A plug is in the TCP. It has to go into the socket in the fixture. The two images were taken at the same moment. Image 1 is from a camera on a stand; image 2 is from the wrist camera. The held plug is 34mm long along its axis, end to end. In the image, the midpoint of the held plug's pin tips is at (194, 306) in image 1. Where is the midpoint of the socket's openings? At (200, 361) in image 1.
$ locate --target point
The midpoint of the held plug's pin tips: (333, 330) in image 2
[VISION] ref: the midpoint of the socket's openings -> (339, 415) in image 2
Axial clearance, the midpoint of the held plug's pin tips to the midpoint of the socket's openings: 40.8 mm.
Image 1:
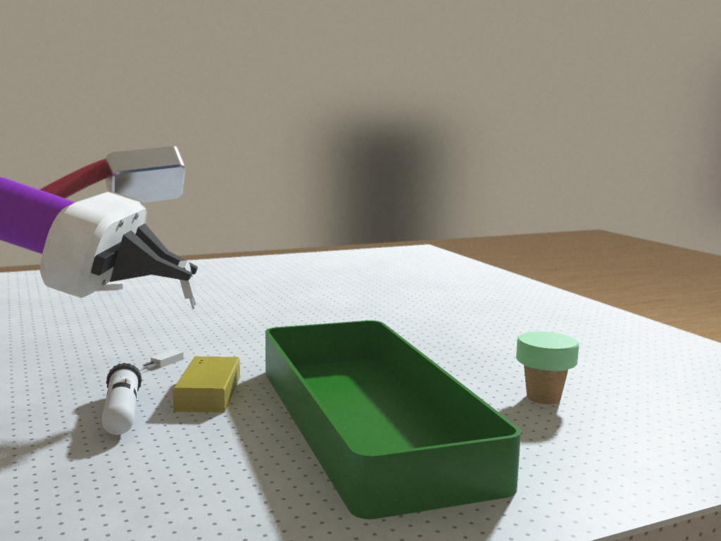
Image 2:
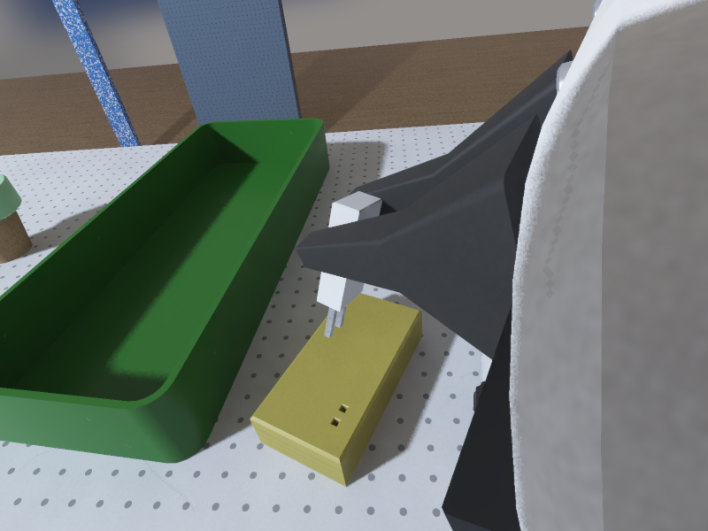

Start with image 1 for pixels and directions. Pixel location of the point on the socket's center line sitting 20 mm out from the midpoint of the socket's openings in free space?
(199, 334)
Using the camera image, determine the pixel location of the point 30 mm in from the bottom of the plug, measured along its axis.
(183, 269)
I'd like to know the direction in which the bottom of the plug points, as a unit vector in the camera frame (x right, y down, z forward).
[0.13, 0.87, 0.48]
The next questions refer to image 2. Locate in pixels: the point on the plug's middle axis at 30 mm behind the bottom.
(355, 218)
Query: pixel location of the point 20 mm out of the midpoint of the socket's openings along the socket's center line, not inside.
(331, 376)
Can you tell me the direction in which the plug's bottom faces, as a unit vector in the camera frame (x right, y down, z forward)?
[-0.18, 0.86, 0.47]
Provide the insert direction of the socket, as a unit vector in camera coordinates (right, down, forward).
[0.09, 0.77, 0.63]
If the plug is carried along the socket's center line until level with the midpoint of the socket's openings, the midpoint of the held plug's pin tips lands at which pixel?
(350, 418)
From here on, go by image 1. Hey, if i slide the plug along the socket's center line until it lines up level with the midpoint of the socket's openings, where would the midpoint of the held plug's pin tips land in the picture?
(195, 361)
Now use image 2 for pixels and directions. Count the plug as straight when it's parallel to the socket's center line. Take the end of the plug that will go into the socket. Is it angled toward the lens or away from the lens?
Toward the lens
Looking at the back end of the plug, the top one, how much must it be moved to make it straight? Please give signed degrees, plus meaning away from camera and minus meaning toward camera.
-7.6°
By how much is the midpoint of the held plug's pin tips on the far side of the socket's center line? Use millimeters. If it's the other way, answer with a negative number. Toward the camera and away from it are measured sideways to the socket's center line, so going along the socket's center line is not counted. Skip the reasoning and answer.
-2
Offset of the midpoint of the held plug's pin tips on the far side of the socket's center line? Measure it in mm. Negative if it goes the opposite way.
-2
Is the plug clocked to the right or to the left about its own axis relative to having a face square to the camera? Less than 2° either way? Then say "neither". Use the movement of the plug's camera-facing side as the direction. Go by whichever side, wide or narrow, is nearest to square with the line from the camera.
left
